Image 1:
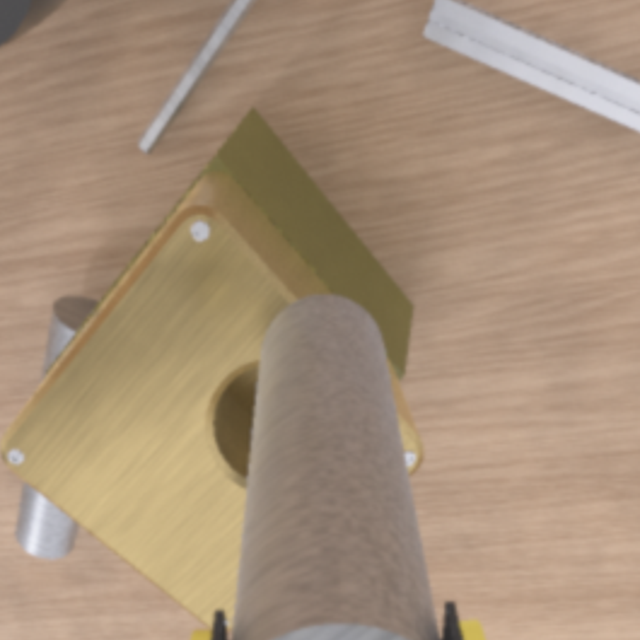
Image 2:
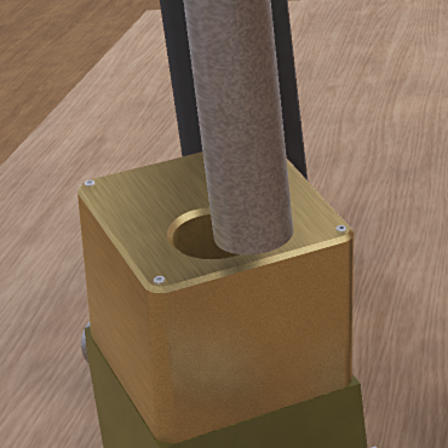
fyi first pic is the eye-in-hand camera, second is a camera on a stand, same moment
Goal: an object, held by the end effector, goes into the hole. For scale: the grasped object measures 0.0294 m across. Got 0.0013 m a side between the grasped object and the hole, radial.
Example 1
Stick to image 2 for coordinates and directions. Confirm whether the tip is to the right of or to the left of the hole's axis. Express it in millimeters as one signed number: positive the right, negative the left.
14.5
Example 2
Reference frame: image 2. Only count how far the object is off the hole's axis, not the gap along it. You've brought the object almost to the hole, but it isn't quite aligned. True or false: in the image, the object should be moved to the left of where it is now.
True
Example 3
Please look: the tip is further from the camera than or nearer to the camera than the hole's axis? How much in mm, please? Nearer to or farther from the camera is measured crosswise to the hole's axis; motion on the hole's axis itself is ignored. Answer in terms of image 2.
nearer, 18.6 mm
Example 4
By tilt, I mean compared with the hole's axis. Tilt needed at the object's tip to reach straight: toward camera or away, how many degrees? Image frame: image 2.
Away, 3°
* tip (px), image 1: [322, 361]
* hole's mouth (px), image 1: [273, 430]
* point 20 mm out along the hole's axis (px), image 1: [273, 459]
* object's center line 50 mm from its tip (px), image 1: [326, 460]
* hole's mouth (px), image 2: [214, 232]
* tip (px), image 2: [253, 233]
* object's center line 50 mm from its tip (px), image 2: [240, 112]
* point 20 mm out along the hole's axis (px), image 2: [212, 188]
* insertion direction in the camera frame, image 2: [-0.03, 0.85, 0.53]
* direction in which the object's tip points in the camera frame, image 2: [0.05, 0.87, 0.48]
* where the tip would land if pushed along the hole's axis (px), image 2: [254, 258]
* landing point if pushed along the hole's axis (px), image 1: [320, 348]
